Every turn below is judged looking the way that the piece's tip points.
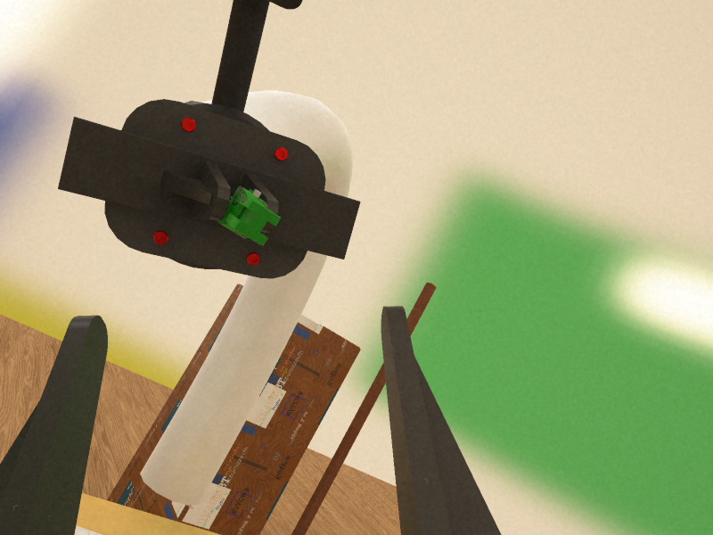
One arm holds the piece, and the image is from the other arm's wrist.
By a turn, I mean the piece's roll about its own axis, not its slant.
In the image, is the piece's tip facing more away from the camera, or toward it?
Toward

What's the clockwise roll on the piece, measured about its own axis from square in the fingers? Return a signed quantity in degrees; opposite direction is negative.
-18
